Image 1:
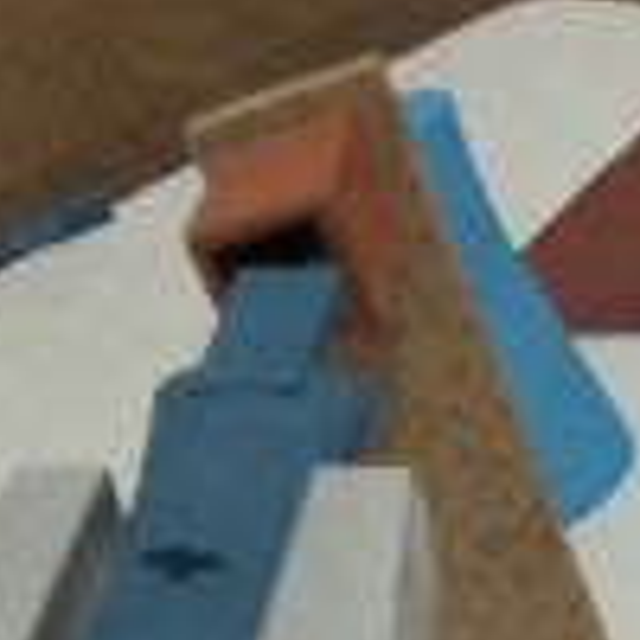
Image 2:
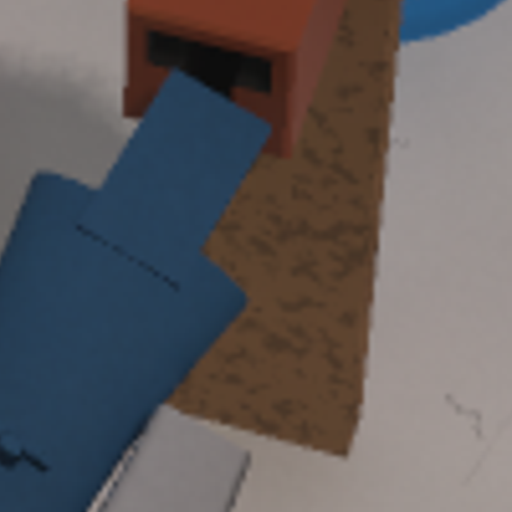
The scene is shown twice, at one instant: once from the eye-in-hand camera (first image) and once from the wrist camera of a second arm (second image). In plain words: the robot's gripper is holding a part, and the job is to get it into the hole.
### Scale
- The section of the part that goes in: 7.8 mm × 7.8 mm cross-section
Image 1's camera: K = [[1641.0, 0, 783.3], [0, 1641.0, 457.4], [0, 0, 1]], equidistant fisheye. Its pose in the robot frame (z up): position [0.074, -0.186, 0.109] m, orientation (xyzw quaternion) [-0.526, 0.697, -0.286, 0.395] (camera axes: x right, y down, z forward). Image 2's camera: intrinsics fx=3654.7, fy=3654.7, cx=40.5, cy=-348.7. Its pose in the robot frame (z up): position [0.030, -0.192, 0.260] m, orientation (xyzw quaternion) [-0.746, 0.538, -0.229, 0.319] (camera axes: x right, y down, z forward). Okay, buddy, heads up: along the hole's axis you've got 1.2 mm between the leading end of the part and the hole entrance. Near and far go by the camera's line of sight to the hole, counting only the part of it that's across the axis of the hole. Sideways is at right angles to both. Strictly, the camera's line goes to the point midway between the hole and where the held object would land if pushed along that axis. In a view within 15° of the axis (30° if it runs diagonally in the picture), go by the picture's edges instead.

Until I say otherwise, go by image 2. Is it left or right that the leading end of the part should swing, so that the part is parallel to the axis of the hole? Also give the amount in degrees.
left, 9°
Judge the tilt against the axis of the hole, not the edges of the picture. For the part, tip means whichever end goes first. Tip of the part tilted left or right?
Right
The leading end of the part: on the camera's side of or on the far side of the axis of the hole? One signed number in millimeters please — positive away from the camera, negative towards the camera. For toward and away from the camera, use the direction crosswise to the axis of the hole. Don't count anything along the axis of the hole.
1.4
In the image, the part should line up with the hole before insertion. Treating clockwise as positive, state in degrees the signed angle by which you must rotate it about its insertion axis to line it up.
-15°
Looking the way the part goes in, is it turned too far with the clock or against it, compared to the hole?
With it
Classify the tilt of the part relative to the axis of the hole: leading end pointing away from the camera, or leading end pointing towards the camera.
towards
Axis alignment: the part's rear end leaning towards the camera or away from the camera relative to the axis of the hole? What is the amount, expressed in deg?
away, 13°
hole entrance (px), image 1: (284, 285)
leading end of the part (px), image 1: (300, 307)
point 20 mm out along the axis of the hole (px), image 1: (242, 416)
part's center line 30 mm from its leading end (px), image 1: (189, 618)
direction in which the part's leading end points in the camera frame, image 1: [0.02, -0.69, 0.72]
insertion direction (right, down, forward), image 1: [-0.13, -0.51, 0.85]
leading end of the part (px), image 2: (213, 117)
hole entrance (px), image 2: (207, 86)
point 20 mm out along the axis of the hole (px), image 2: (118, 316)
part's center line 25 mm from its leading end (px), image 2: (30, 419)
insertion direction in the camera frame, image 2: [0.32, -0.66, 0.68]
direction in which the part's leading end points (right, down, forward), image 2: [0.50, -0.72, 0.49]
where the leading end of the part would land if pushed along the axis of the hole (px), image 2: (218, 104)
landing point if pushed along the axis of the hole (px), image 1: (302, 300)
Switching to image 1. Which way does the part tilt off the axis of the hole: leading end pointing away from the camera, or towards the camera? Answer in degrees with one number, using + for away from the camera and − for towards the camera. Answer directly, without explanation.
-16
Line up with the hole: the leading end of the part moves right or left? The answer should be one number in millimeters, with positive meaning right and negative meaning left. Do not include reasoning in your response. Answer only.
-1.7
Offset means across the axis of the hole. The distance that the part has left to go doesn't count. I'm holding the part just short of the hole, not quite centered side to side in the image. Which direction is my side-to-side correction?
Leftward.
